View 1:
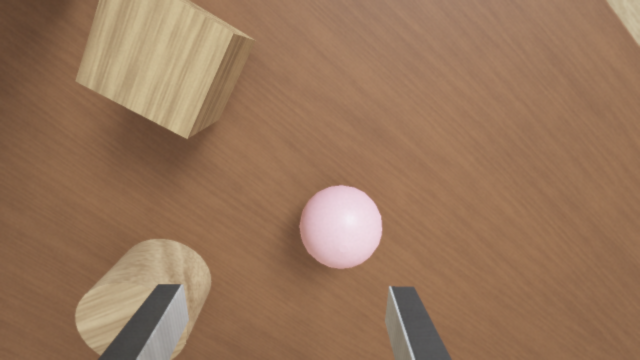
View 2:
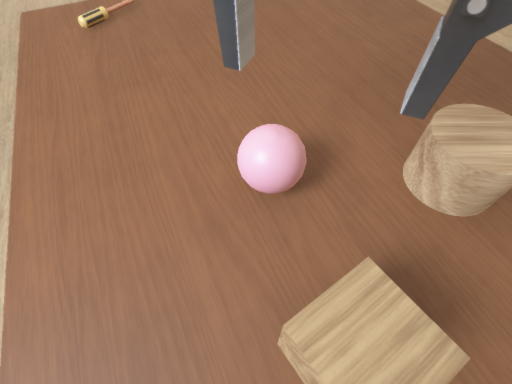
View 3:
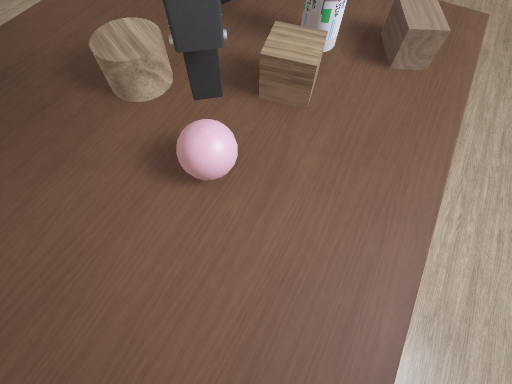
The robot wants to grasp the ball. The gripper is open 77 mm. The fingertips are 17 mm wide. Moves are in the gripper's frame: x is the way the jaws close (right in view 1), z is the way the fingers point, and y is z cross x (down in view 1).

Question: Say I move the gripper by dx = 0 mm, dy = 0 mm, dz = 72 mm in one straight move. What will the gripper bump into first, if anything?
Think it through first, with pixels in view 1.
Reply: Path of the gripper's tip: (287, 303) to (297, 217)
Height above the table: 101 mm to 29 mm
After 55 mm, a finger hits the ball at (365, 245).
Answer: The ball

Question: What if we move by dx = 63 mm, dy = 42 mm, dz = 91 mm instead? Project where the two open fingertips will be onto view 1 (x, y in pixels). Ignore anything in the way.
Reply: (334, 258) and (443, 260)

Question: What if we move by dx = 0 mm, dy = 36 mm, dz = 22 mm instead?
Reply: (212, 330) and (370, 331)

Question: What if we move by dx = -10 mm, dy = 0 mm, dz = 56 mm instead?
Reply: (207, 229) and (348, 231)

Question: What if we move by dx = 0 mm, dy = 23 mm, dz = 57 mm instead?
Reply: (229, 263) and (362, 264)

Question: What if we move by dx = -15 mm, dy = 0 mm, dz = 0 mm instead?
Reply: (146, 301) and (347, 303)

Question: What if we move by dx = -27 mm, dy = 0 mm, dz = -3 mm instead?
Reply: (111, 307) and (318, 308)
